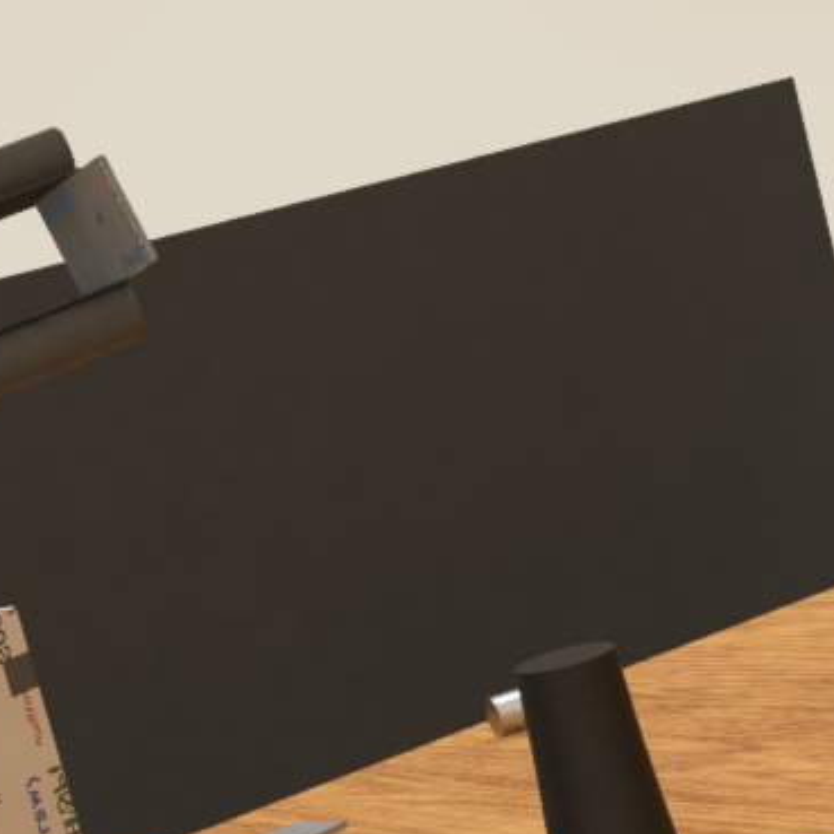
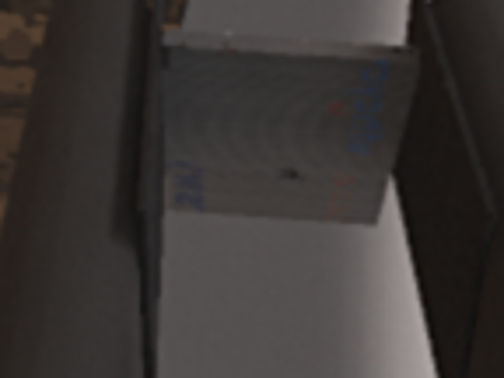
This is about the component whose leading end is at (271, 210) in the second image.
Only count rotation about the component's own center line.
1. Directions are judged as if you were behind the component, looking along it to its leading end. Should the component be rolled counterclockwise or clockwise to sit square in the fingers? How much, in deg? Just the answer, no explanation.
Counterclockwise, 4.6°

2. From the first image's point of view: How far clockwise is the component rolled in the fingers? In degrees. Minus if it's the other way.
-4.6

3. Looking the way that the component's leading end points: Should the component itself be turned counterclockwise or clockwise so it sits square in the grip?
Counterclockwise

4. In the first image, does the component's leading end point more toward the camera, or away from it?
Toward

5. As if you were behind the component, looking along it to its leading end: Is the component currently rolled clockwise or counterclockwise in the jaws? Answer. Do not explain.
Clockwise
